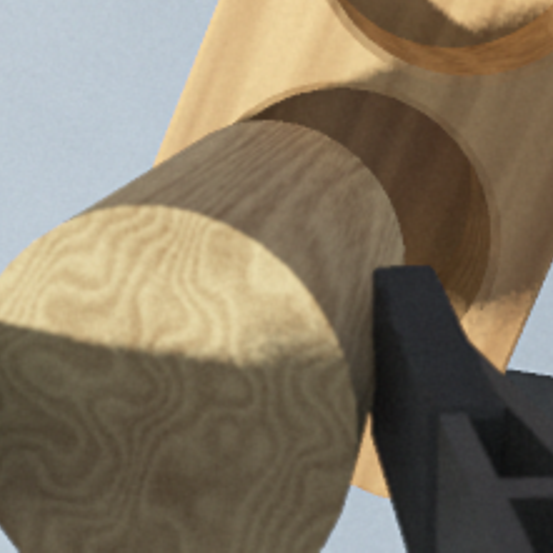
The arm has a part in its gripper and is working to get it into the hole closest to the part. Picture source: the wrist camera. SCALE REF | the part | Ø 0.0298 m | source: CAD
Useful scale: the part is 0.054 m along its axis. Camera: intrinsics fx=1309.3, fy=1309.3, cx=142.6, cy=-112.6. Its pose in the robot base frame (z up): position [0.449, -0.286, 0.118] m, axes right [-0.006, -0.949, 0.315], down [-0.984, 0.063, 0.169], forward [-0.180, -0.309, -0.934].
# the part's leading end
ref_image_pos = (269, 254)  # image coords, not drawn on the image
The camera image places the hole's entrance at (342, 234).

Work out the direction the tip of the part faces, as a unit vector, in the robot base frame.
[-0.23, -0.54, -0.81]
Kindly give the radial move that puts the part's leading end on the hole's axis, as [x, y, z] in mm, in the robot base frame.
[-0.2, -7.5, 3.6]
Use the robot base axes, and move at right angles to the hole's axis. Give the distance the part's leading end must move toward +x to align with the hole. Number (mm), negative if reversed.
-0.2
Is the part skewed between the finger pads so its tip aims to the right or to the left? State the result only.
right
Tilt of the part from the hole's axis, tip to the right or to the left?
right
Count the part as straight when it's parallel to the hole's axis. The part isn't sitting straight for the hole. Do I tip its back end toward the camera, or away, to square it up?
Away
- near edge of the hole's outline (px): (341, 89)
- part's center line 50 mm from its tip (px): (162, 397)
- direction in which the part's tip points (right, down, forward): [0.25, 0.05, 0.97]
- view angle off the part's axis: 15 degrees
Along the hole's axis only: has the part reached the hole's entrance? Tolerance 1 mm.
no
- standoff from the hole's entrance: 8.7 mm
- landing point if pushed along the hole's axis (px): (271, 229)
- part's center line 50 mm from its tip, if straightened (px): (252, 479)
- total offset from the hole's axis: 8.3 mm
